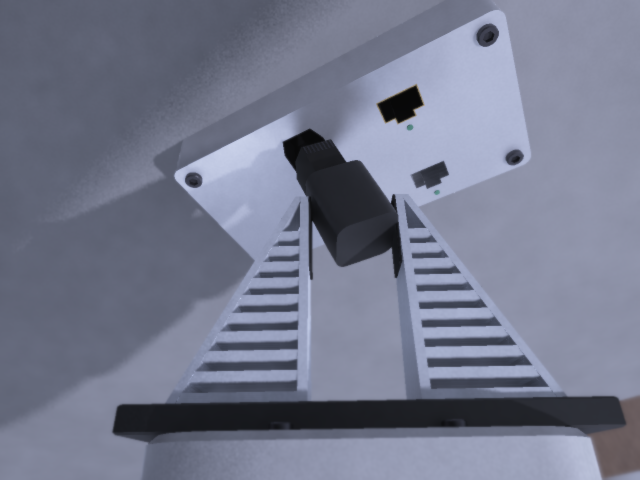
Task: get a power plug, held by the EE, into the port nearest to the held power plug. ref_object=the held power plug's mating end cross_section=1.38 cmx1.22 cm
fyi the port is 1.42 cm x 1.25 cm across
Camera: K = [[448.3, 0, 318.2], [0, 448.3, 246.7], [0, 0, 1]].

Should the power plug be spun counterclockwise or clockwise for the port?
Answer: Counterclockwise

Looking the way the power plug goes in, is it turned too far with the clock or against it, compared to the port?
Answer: With it

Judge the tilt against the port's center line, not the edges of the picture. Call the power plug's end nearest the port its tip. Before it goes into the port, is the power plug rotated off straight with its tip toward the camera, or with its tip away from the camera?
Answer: It's rotated with its tip toward the camera.

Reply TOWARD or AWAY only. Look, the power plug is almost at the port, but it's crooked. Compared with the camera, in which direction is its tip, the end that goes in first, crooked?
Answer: TOWARD

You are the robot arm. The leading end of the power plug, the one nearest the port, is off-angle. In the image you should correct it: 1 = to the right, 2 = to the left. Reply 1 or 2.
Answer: 1

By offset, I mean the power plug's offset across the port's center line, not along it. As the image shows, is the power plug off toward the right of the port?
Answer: Yes

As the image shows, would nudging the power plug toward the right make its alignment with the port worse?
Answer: Yes

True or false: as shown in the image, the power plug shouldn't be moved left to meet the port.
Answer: False

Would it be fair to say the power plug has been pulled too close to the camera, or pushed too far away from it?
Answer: pulled

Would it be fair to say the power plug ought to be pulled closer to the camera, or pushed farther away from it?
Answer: pushed
